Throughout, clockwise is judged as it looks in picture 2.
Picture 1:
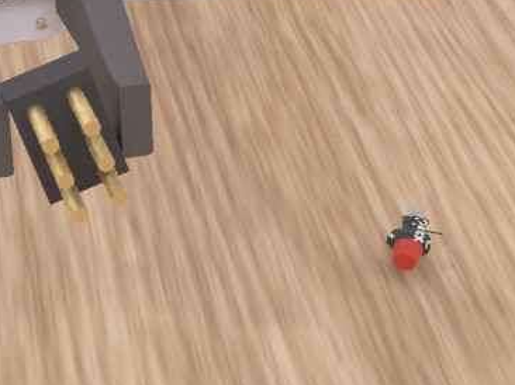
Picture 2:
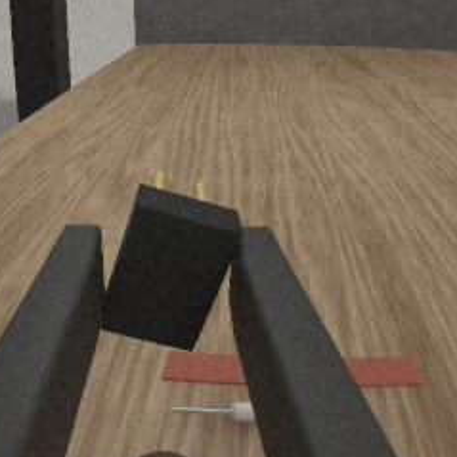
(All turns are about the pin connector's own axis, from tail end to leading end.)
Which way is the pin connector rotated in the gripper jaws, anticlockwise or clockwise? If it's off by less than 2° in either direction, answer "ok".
clockwise
